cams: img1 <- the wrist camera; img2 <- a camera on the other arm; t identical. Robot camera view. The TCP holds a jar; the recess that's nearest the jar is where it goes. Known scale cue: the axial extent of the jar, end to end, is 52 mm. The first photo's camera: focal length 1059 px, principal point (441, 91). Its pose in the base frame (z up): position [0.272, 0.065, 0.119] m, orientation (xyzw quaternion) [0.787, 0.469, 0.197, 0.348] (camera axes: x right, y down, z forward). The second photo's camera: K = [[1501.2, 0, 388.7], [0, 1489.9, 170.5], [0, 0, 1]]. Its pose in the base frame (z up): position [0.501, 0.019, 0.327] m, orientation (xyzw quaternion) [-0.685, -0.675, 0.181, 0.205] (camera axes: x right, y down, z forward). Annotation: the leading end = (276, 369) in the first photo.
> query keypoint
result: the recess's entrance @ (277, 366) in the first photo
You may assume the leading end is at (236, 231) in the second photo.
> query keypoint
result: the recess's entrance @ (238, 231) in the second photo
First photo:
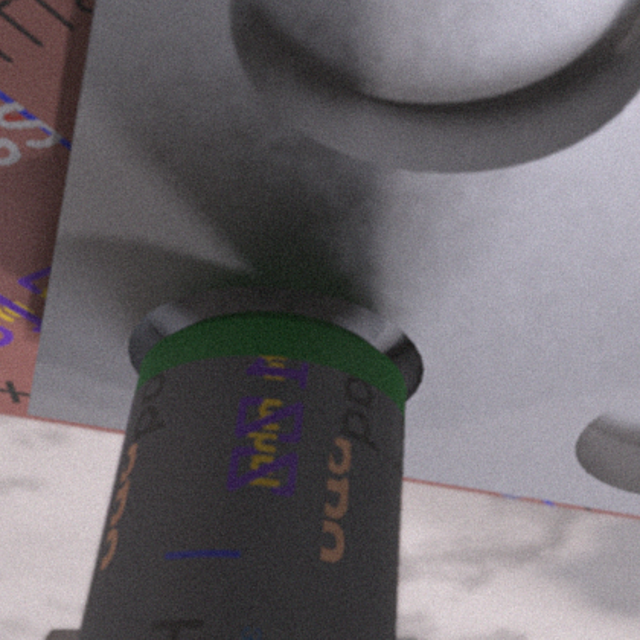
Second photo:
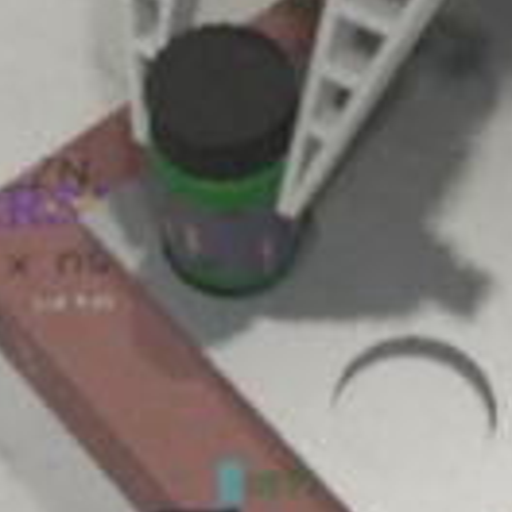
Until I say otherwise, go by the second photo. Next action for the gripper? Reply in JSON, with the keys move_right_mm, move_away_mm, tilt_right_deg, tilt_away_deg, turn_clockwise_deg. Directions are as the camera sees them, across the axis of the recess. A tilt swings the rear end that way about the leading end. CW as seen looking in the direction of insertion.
{"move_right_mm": 0.3, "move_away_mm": 0.3, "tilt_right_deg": 0, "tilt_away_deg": 0, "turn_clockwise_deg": 0}
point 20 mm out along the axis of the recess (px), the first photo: (251, 562)
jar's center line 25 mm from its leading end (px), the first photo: (242, 623)
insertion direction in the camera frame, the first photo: [0.02, -0.73, 0.68]
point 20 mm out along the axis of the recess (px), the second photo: (232, 179)
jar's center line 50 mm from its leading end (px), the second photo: (220, 89)
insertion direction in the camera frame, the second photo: [-0.03, 0.53, 0.85]
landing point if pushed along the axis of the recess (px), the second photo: (236, 232)
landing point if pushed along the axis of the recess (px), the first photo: (277, 368)
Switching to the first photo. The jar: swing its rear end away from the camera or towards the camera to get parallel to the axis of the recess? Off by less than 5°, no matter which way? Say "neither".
neither
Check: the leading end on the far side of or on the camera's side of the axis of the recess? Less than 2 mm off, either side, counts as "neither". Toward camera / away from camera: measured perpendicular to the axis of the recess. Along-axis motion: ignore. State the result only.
neither
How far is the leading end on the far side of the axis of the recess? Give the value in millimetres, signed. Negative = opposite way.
0
